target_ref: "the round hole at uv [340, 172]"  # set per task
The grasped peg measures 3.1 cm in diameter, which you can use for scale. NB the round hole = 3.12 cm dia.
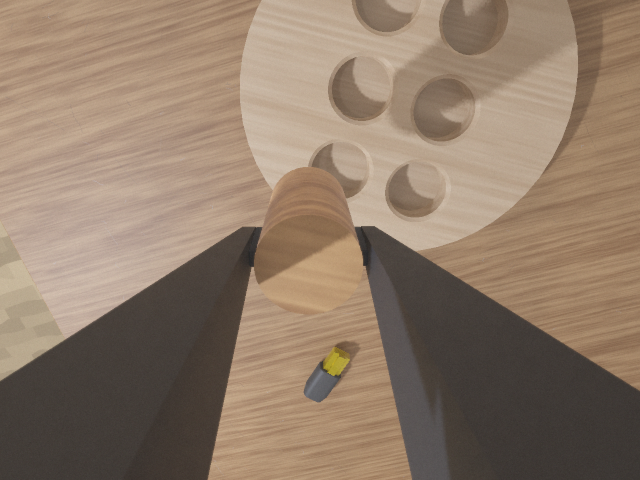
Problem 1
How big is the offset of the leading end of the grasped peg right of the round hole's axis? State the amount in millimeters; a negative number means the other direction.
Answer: -16.1
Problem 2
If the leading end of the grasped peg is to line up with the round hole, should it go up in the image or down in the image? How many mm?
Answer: Up, 0.6 mm
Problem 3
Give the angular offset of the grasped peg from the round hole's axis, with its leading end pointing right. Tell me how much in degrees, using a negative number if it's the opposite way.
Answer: -1
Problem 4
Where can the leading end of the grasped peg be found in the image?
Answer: [308, 203]
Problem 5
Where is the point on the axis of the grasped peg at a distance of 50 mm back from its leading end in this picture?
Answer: [308, 250]
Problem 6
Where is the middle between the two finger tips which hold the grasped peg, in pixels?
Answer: [308, 233]
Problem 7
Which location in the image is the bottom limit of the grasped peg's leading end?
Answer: [308, 238]
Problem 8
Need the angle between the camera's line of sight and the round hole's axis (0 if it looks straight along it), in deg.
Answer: 13°
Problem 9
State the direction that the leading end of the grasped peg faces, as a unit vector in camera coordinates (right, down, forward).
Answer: [-0.01, -0.35, 0.94]
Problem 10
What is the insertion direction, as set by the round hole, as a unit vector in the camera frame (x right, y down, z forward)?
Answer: [0.01, -0.35, 0.94]
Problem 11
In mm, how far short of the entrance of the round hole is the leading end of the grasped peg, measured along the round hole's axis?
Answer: Hard to tell from nearly end-on: about 36 to 61 mm. A look from the side would help.
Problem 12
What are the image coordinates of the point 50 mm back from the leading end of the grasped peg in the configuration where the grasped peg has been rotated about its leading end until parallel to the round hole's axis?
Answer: [305, 250]
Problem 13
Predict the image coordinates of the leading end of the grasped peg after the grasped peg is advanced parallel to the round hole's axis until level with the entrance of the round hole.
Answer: [310, 173]
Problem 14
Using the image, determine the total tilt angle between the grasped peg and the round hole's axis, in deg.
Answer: 1°
